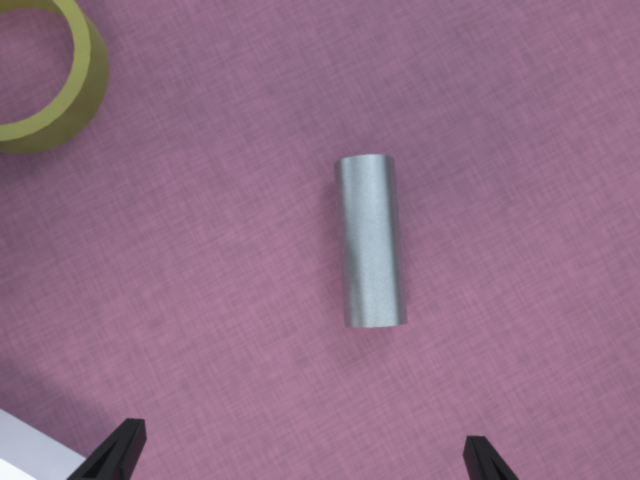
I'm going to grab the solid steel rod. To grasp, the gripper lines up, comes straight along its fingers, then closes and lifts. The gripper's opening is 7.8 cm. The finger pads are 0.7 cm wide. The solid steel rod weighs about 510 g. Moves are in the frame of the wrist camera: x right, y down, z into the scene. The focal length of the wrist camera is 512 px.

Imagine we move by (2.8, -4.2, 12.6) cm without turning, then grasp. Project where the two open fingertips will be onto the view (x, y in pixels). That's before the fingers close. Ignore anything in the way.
(290, 248) and (449, 256)

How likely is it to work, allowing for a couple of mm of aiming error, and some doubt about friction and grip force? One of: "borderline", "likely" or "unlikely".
borderline
